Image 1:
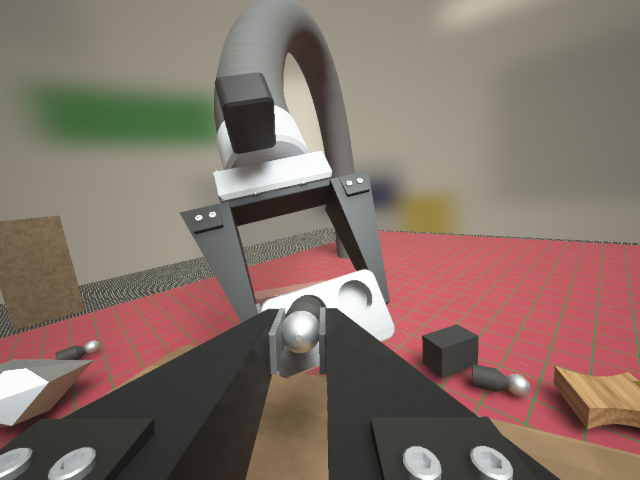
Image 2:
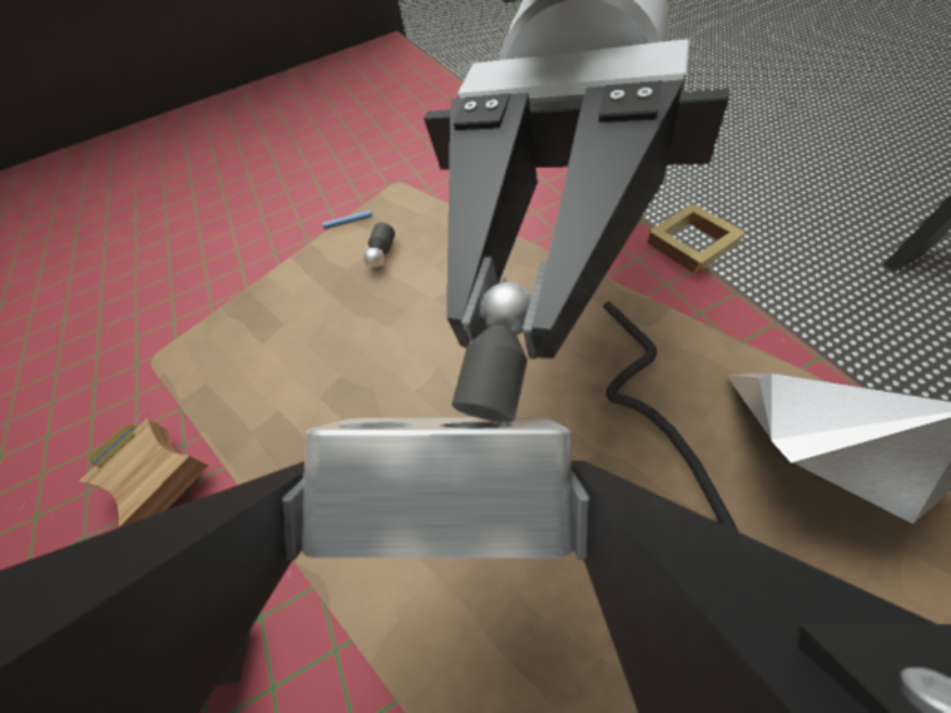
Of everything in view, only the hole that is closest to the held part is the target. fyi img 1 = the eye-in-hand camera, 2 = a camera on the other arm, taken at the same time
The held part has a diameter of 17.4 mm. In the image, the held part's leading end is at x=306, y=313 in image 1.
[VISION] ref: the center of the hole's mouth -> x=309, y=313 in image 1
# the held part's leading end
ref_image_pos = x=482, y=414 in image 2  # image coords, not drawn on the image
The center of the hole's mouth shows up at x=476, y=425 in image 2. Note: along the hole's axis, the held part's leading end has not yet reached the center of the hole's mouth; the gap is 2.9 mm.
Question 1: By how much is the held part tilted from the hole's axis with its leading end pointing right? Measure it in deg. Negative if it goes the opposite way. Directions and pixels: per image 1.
9
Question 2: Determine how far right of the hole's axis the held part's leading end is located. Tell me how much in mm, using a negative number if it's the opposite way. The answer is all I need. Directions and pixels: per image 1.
-2
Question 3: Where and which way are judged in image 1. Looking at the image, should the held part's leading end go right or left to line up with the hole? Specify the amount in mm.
Right, 2 mm
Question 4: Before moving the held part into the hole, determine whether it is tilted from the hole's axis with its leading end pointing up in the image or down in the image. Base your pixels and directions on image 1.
Up
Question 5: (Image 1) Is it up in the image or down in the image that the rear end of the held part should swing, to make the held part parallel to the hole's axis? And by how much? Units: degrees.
Up, 18°
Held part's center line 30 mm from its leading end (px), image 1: x=301, y=330
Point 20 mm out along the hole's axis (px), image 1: x=313, y=309
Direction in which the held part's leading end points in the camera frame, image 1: [0.02, 0.04, 1.00]
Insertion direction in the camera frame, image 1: [-0.14, 0.33, 0.93]
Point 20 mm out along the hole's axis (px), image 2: x=475, y=349
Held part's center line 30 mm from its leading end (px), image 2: x=506, y=313
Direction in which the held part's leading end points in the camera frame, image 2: [-0.24, 0.92, -0.30]
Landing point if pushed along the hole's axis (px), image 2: x=482, y=425
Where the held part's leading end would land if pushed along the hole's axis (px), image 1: x=305, y=313
